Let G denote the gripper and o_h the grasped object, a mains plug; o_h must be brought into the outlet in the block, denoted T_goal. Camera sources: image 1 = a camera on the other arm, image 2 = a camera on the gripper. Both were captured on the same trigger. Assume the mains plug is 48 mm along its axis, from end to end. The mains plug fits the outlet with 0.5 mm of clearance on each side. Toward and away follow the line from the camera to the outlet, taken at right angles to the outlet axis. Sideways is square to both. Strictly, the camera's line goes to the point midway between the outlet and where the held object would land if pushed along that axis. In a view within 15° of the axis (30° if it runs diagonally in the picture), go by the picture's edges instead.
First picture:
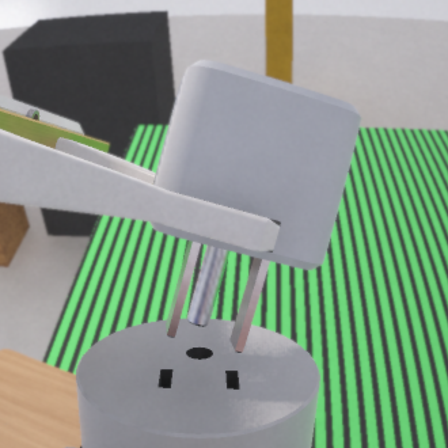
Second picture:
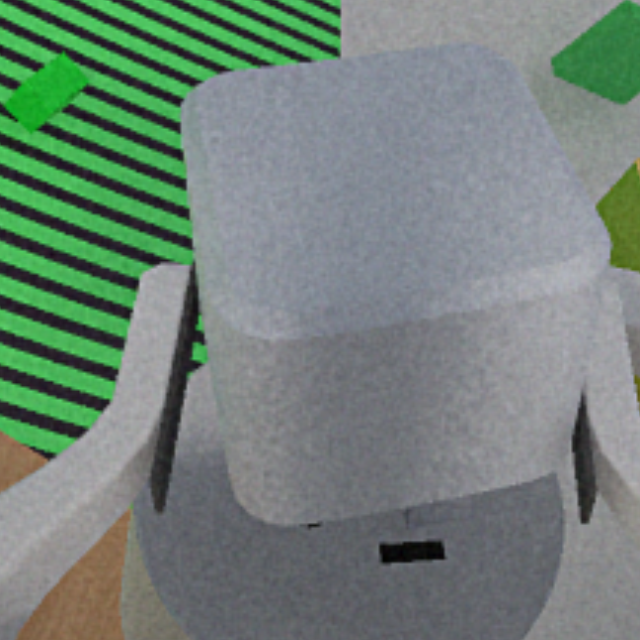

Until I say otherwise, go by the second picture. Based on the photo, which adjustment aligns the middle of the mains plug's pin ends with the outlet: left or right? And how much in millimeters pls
0.0 mm
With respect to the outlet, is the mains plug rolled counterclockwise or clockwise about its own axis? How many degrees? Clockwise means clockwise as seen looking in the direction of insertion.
counterclockwise, 5°
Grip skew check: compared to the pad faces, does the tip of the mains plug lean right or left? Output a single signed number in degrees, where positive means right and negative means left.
0
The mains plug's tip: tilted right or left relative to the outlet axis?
right
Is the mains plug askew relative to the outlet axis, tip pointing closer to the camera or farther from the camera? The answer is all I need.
closer
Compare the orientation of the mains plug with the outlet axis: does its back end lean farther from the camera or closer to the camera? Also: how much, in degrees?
farther, 7°
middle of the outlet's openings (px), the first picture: (199, 366)
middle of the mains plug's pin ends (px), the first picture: (200, 332)
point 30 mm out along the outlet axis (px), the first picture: (202, 219)
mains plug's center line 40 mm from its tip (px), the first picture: (255, 130)
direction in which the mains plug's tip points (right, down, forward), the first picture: [-0.26, 0.96, 0.06]
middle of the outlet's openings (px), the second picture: (359, 502)
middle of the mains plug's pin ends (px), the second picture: (373, 481)
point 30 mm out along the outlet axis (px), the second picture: (423, 403)
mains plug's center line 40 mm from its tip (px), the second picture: (380, 227)
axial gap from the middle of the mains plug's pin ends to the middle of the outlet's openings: 7.6 mm
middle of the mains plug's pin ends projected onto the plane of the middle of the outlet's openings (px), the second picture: (359, 502)
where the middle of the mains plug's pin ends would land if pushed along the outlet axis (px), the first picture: (199, 366)
